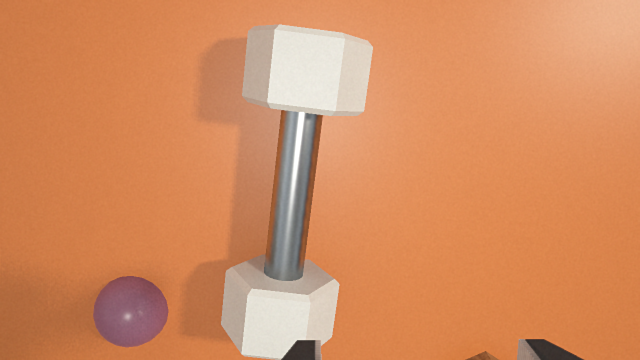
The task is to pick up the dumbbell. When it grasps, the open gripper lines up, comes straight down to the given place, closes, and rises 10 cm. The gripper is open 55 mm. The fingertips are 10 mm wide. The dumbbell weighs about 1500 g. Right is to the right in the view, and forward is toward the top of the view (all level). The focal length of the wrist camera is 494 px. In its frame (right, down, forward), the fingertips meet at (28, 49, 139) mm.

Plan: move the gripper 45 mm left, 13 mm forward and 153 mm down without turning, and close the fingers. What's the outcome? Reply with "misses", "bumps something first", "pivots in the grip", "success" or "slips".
slips

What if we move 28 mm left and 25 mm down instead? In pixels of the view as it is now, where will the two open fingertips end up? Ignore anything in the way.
(236, 314) and (403, 313)
